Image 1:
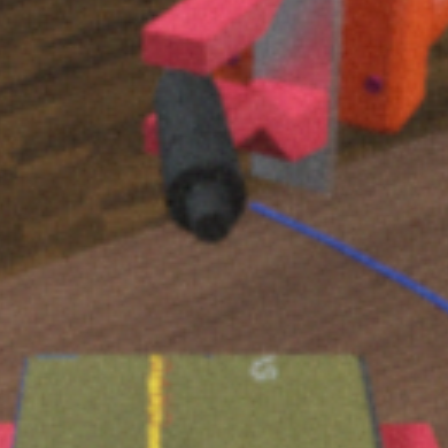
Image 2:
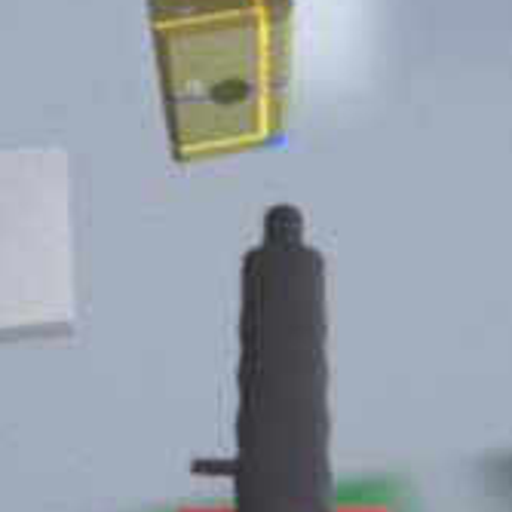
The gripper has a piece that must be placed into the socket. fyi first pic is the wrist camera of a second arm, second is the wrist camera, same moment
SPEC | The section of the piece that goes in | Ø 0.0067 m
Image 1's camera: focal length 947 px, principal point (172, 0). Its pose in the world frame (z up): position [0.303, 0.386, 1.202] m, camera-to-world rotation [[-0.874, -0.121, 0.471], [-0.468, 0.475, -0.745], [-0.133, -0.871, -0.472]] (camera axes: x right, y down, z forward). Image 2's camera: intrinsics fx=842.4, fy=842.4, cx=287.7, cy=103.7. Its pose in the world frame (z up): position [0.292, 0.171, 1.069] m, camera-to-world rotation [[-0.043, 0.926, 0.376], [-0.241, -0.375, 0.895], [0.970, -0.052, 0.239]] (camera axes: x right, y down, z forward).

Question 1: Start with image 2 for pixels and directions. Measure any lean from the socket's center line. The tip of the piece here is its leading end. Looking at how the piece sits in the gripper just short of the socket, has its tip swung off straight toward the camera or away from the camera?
Its tip has swung 1.7° toward the camera.
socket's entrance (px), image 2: (230, 92)
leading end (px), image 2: (283, 212)
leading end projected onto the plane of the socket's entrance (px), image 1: (220, 391)
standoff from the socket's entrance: 29.0 mm
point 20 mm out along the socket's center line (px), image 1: (202, 289)

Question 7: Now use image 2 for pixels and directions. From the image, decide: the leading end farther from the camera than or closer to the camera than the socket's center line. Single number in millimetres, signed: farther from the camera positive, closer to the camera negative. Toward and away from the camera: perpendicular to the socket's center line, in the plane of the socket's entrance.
-1.1

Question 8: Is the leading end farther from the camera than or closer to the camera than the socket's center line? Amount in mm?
closer, 1.1 mm

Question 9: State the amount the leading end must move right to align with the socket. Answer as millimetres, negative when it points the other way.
-3.7

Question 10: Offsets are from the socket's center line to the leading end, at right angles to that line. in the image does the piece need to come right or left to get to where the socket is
left
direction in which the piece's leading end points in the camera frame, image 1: [0.06, 0.30, -0.95]
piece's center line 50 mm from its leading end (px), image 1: (187, 98)
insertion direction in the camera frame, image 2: [-0.23, -0.76, 0.61]
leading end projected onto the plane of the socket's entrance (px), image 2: (248, 83)
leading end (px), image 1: (212, 228)
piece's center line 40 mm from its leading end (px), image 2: (282, 465)
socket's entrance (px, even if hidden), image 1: (206, 408)
